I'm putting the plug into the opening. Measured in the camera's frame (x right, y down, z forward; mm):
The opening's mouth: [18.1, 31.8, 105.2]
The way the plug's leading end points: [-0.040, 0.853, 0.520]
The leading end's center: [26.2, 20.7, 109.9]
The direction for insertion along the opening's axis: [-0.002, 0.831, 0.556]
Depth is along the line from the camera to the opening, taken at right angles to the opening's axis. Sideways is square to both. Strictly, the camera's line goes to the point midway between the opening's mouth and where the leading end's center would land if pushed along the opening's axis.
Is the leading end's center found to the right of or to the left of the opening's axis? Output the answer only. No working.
right

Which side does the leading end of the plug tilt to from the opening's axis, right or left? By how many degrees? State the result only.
1° left

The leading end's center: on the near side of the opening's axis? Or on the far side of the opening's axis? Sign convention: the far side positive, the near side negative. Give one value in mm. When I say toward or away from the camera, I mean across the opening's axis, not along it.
12.0

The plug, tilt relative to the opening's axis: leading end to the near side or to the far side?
near side
